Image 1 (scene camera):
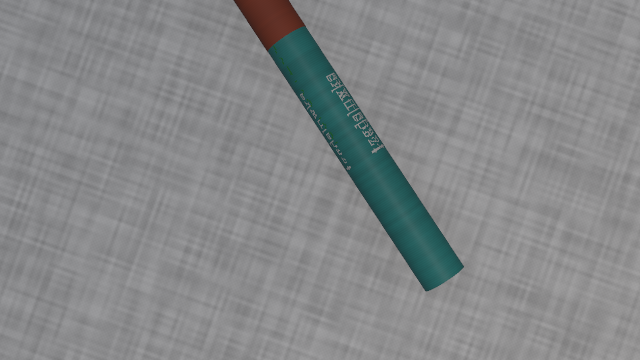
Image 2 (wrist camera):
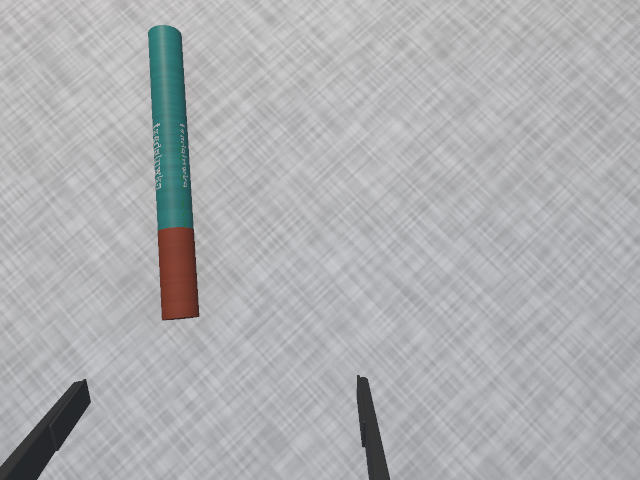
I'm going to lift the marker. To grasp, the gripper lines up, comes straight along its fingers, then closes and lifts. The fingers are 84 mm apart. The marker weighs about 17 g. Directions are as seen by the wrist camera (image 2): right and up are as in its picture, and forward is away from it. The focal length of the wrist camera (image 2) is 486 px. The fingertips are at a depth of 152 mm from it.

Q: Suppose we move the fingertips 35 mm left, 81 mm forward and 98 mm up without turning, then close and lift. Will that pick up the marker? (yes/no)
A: yes

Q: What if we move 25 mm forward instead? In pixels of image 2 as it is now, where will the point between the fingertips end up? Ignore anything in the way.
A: [236, 367]

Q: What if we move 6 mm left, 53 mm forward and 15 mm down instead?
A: [232, 384]

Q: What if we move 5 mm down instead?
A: [222, 403]

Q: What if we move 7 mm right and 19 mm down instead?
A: [244, 448]
